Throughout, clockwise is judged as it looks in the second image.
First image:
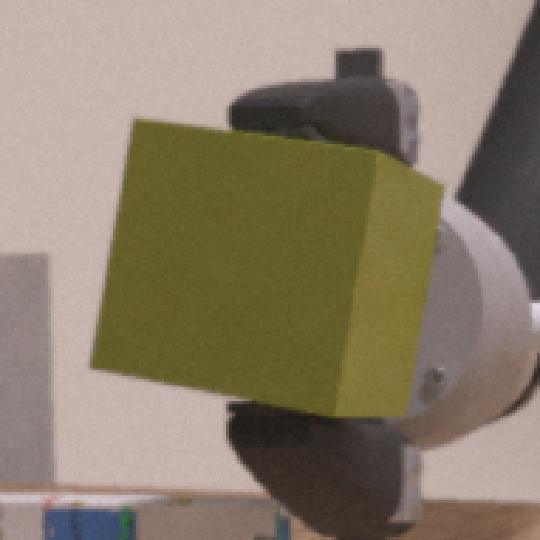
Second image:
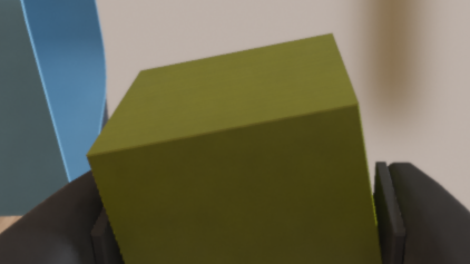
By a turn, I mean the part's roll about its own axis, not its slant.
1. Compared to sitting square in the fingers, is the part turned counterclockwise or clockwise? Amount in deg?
11° counterclockwise
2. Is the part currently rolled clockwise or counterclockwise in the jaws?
counterclockwise
